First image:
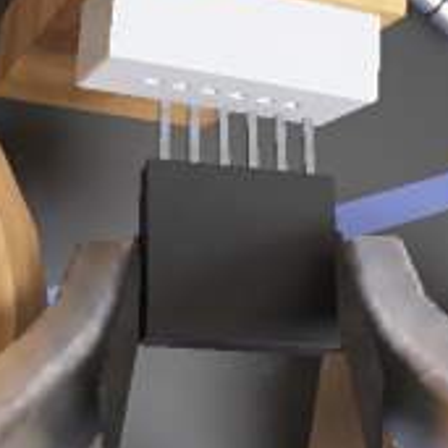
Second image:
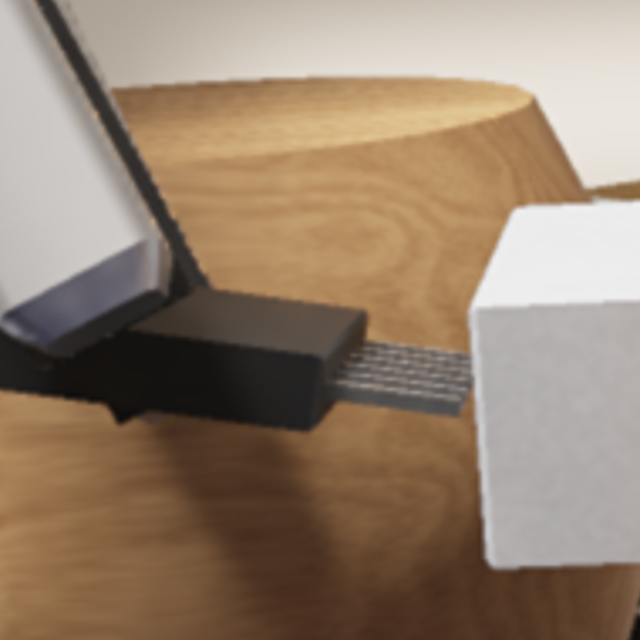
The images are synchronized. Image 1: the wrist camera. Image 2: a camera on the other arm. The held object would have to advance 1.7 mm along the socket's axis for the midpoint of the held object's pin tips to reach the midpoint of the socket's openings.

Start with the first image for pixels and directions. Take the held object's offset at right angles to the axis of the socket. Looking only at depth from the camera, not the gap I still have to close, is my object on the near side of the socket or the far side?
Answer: It's on the far side.
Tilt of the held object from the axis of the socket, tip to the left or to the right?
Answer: Left
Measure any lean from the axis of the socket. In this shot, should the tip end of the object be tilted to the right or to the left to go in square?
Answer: It should be tilted to the right.
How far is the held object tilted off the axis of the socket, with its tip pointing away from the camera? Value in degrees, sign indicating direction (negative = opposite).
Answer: 10
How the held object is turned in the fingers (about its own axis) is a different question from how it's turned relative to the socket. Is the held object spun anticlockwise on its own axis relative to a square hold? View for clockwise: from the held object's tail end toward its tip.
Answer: No
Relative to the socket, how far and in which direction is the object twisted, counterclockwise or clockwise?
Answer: It's twisted 5° counterclockwise.
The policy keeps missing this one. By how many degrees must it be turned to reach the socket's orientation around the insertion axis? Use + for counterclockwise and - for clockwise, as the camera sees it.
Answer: -5°
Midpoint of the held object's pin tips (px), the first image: (236, 110)
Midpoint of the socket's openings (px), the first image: (224, 93)
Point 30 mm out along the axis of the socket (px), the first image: (206, 351)
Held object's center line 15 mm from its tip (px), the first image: (238, 232)
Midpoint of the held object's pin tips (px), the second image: (471, 384)
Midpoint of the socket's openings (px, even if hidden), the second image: (500, 369)
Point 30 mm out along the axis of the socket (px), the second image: (25, 390)
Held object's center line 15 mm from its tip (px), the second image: (229, 351)
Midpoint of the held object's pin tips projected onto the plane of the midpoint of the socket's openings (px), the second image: (499, 383)
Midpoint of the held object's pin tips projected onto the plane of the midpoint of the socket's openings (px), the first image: (237, 96)
